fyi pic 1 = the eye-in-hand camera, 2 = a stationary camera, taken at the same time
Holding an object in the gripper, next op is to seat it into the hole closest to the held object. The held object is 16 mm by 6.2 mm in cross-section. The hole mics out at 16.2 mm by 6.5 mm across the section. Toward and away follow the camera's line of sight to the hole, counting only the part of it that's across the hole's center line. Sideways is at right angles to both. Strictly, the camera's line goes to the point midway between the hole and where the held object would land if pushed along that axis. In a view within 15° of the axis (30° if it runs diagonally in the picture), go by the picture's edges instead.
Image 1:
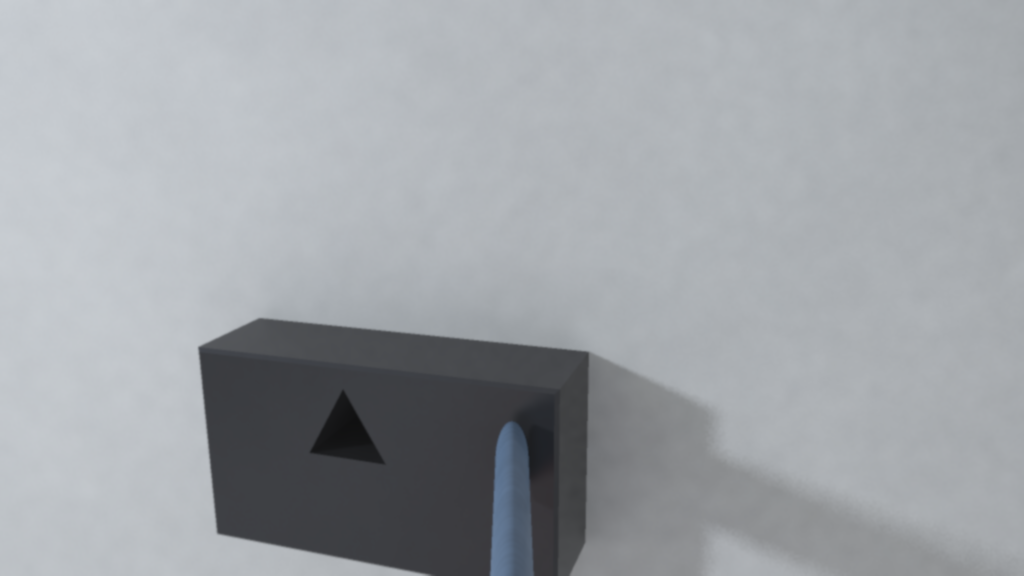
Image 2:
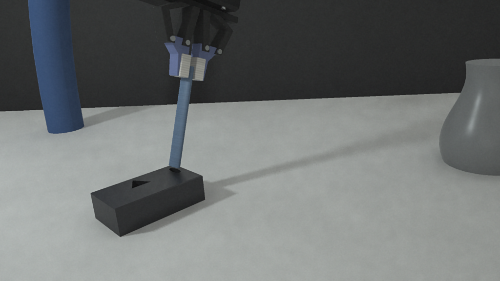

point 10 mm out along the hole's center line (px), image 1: [496, 483]
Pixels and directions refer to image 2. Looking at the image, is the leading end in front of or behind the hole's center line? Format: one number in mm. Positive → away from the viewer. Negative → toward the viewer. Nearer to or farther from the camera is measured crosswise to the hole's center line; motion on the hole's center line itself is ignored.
+2
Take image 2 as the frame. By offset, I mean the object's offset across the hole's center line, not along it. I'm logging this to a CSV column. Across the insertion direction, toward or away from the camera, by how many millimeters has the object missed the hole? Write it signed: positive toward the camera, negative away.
-2
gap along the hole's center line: 3 mm
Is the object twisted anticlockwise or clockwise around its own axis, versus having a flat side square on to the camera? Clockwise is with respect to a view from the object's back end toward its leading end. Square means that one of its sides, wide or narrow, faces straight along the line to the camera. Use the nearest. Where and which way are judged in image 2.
anticlockwise
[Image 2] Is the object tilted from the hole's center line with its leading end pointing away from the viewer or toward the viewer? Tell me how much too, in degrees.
toward, 11°
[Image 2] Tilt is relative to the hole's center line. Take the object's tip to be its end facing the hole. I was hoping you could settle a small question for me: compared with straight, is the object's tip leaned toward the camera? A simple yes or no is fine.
Yes
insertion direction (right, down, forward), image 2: [0.07, 0.95, 0.31]
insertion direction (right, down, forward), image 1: [0.32, -0.24, 0.92]
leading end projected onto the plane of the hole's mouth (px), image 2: [174, 169]
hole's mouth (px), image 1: [513, 460]
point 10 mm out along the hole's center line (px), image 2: [173, 160]
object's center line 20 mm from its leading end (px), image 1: [511, 510]
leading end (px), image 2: [174, 166]
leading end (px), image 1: [511, 460]
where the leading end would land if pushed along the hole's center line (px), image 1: [517, 453]
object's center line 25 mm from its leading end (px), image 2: [178, 139]
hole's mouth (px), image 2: [174, 170]
